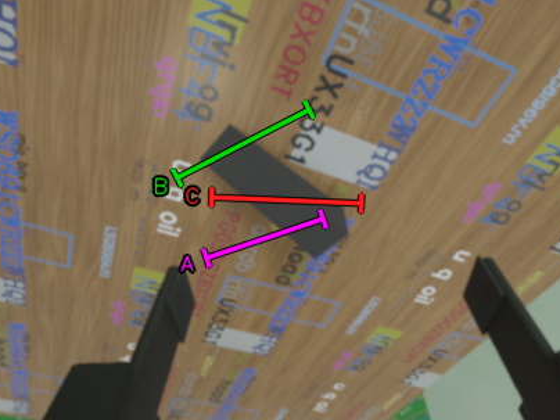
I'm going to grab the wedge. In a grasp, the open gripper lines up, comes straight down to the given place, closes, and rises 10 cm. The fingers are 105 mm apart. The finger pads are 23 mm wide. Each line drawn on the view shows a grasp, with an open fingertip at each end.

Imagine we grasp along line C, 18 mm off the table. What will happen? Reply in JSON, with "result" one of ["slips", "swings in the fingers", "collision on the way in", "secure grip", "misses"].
{"result": "slips"}
